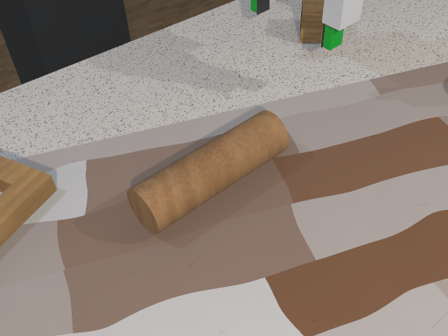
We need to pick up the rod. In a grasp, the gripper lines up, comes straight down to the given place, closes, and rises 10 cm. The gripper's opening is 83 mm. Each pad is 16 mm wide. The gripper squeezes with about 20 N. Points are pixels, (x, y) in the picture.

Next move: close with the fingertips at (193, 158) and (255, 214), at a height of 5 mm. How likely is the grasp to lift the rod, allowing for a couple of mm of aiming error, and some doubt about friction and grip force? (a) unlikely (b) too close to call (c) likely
c
